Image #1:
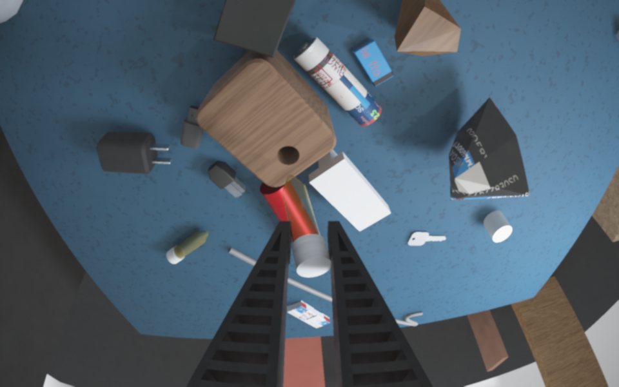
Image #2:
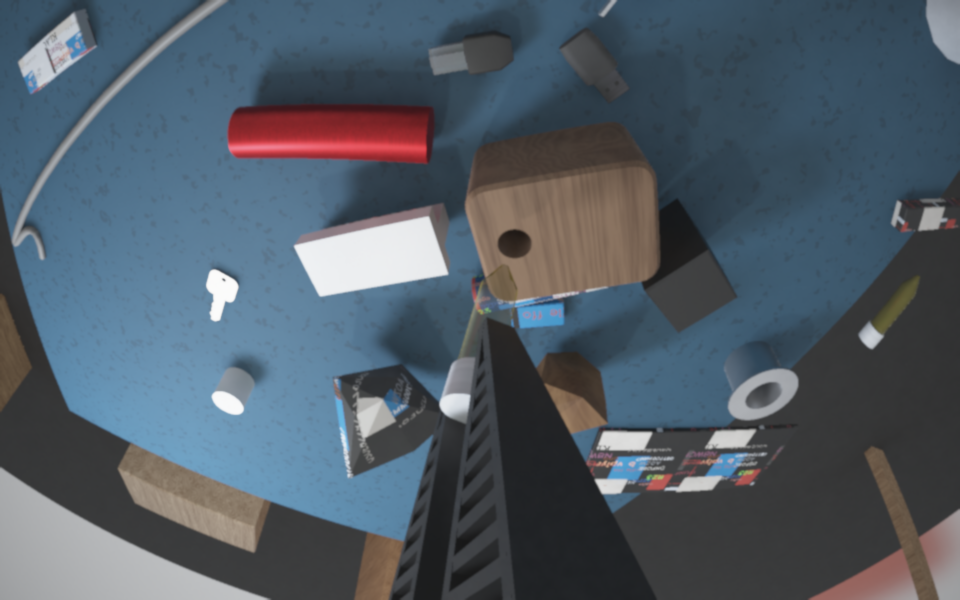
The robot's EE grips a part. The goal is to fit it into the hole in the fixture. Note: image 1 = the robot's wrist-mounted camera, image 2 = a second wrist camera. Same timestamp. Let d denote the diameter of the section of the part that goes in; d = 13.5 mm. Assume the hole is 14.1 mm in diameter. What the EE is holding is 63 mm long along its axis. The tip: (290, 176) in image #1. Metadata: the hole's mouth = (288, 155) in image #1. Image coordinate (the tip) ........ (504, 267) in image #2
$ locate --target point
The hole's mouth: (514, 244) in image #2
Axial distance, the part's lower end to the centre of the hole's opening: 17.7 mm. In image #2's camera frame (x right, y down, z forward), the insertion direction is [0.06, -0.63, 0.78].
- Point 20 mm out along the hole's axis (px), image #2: (514, 272)
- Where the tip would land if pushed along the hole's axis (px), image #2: (505, 242)
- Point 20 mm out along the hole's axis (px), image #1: (288, 174)
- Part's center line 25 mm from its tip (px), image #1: (298, 207)
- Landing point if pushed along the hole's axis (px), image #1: (290, 160)
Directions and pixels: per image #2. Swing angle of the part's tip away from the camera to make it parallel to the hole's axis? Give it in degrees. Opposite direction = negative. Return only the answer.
6
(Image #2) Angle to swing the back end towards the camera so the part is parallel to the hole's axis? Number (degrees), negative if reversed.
6
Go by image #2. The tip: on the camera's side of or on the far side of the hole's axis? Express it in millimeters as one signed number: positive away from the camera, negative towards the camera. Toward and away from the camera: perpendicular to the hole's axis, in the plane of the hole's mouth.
-0.7
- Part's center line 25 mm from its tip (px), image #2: (492, 315)
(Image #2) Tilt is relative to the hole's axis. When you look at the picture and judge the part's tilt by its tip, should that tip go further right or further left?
The tip should go further left.
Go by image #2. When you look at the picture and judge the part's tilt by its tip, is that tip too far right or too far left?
The tip is too far right.
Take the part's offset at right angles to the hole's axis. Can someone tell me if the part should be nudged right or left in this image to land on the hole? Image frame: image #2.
It should be nudged right.
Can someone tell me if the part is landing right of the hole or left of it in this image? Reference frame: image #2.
It's landing left of it.
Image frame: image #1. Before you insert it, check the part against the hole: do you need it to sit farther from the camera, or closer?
Closer
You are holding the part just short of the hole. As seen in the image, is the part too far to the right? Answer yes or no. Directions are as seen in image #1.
Yes
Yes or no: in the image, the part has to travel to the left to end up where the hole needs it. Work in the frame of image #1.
Yes
